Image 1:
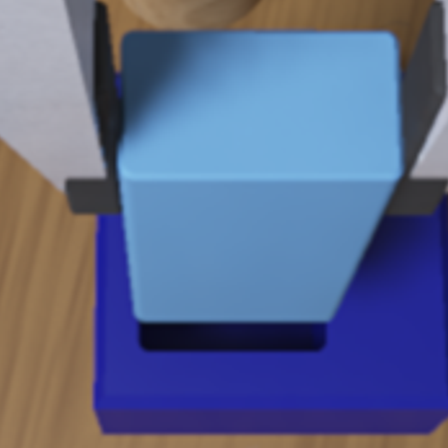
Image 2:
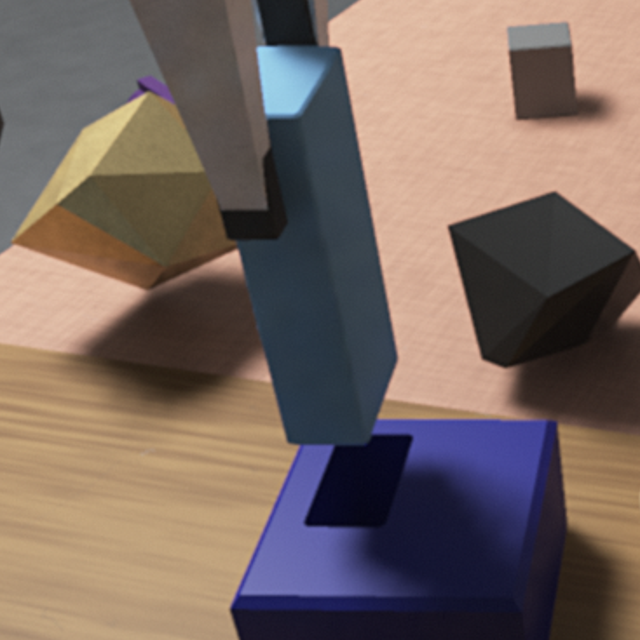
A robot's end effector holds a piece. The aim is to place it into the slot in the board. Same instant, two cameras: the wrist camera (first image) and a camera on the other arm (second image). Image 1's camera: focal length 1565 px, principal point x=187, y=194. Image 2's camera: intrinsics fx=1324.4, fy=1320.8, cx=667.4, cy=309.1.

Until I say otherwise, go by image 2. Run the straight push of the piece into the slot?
Yes. It's lined up and straight, so guide it straight in.
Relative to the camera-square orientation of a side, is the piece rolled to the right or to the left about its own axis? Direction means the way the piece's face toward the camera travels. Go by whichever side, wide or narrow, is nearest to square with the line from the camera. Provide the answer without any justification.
left
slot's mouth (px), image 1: x=232, y=298
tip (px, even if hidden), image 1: x=234, y=266
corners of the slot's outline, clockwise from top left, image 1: x=138, y=246, x=324, y=246, x=327, y=352, x=137, y=352
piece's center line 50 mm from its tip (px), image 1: x=252, y=156
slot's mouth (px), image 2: x=360, y=478
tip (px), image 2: x=345, y=400
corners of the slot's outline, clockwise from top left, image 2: x=338, y=433, x=415, y=433, x=384, y=527, x=301, y=527
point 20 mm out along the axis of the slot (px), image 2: x=343, y=399
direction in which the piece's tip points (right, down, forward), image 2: [0.03, 0.83, 0.56]
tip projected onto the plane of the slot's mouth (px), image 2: x=361, y=477
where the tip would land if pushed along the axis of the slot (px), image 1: x=230, y=297
